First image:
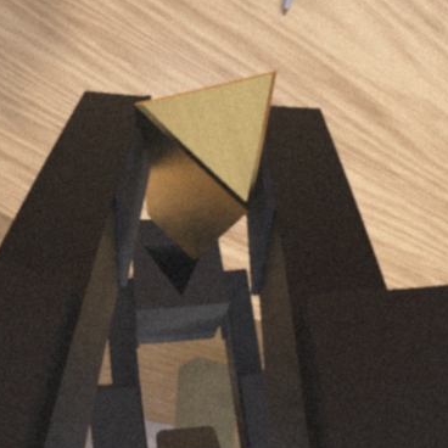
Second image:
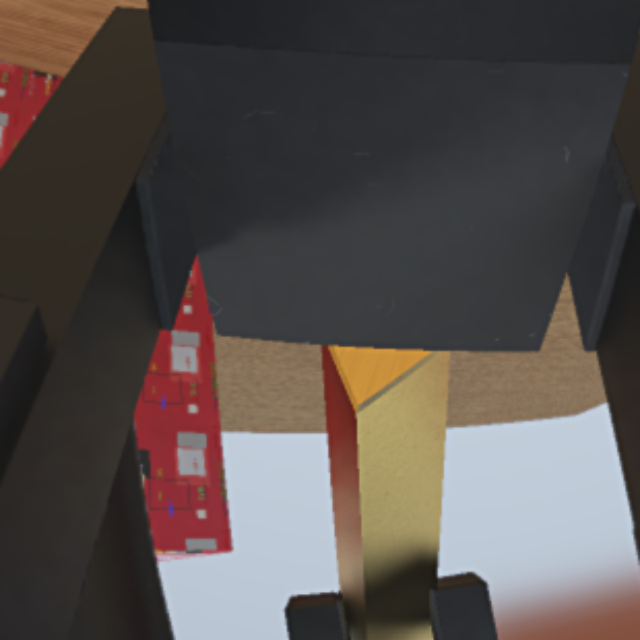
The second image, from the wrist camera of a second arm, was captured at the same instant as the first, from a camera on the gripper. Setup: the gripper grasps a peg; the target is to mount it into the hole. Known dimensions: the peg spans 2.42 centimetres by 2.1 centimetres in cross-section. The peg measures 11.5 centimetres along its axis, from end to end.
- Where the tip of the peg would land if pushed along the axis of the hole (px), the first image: (178, 265)
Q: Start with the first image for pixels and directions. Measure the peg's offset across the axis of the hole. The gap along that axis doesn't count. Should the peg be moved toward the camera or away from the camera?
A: away from the camera
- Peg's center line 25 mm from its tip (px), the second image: (377, 449)
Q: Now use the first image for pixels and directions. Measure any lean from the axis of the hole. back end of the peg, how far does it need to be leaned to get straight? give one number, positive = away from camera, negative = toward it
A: +19.9°
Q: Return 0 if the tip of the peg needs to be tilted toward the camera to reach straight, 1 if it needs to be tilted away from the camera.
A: 0
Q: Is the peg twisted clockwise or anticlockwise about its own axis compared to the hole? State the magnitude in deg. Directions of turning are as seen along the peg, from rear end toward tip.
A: 10.5 deg anticlockwise
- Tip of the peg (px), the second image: (375, 357)
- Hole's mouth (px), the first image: (177, 260)
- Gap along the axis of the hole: 40 mm
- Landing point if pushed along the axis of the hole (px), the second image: (381, 224)
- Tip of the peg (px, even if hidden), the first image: (183, 225)
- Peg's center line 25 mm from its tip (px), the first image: (187, 215)
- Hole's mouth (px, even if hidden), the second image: (384, 211)
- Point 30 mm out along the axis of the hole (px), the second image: (379, 318)
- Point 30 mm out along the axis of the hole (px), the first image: (180, 231)
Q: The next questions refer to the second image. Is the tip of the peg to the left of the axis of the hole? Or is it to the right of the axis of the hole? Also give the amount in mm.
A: 0 mm
